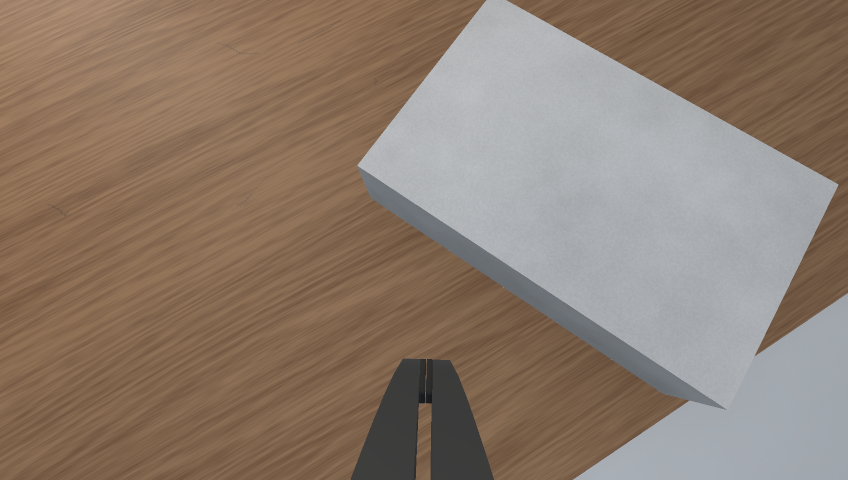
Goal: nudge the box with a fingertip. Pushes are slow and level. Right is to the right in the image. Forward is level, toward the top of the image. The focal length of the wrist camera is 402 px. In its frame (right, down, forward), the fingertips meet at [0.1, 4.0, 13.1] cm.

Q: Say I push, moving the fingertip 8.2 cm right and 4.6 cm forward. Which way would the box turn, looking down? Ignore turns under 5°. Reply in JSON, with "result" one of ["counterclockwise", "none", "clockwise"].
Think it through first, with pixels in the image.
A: The push goes from [426, 363] to [658, 226].
In the image, it goes mostly right.
The center of mass is at [577, 192]. Projected to the push's height, it's at [590, 179].
The push's line passes below the center of mass.
Pushing right, below the center of mass, turns it counterclockwise.
Answer: {"result": "counterclockwise"}
